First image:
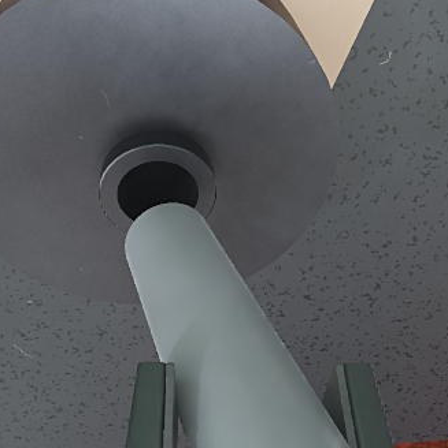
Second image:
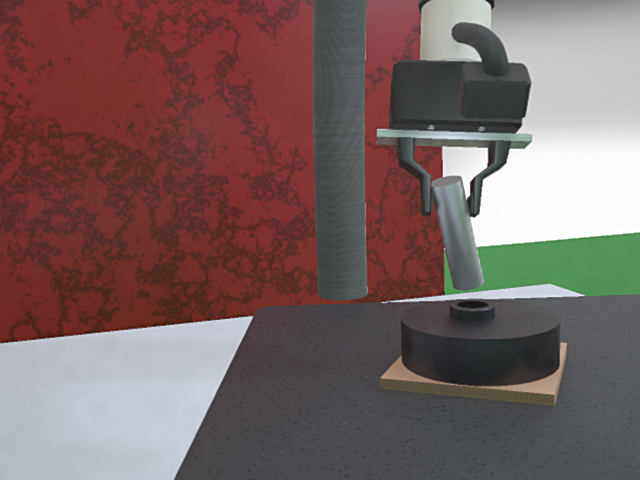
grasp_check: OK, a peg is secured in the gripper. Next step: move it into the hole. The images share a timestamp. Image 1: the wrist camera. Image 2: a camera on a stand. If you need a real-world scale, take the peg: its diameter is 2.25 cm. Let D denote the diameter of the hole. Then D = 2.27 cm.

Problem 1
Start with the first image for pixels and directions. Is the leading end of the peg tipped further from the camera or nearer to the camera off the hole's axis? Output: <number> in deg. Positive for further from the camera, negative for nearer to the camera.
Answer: 12

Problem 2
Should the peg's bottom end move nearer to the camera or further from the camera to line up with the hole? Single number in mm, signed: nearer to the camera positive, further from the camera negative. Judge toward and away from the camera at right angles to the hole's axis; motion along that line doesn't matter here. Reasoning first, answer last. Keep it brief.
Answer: The first image: leading end at (167, 242), hole at (158, 195)
The second image: leading end at (468, 283), hole at (472, 304)
Let g be the gap along the axis, d the offset away from the first image's camera, and s the offset to the right in the first image
s ≈ 2.2 mm
In the first image it looks 12.3 mm out along the axis: 0.6 g + 0.8 d - 0.01 s = 12.3
In the second image it looks 15.3 mm out along the axis: 0.97 g + 0.24 d - 0.03 s = 15.3
Solving: g = 14.8 mm, d = 4.3 mm
Answer: 4.3

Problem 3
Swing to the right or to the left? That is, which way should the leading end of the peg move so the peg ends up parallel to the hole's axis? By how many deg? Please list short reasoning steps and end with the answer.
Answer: Leading end at (167, 242)
50 mm back along its center line: (230, 373)
If it were straight, that would be at (174, 420)
The difference has a component of 55.8 px to the right
At about 5.38 px/mm, that's 55.8 / 5.38 = 10.4 mm
Its rear end leans asin(10.4 / 50) = 12° that way, so its leading end points to the left
Answer: Right, 12°

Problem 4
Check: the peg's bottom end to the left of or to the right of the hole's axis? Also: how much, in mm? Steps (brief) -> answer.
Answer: Leading end at (167, 242), hole at (158, 195)
Gap along the axis ≈ 14.8 mm
Pushed straight in, it lands at (166, 207)
Its miss has a component of 8.1 px to the right
Scale that way ≈ 3.59 px/mm
Offset = 8.1 / 3.59 = 2.3 mm
Answer: Right, 2.3 mm

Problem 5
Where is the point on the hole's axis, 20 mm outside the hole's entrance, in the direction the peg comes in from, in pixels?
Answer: (158, 243)

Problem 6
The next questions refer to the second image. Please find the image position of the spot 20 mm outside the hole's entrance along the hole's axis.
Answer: (472, 277)

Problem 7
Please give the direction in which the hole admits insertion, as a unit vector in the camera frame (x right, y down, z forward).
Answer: [0.04, 0.99, 0.15]

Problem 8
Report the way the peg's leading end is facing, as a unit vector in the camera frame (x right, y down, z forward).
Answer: [0.26, 0.91, 0.32]

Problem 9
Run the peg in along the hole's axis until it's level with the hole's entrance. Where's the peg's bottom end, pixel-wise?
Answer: (468, 303)
